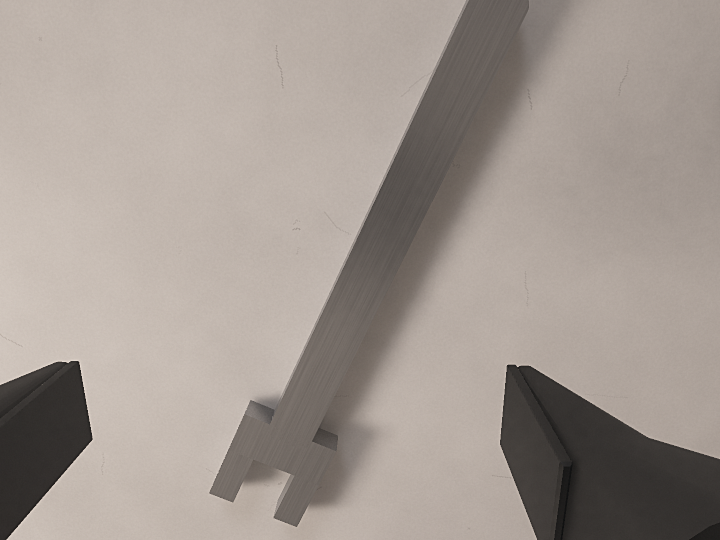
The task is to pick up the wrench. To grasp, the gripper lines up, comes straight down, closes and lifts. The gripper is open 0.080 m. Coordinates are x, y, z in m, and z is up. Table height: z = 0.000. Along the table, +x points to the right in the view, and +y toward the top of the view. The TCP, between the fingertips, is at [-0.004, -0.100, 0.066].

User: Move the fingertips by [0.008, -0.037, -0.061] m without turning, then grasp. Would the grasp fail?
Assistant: No.
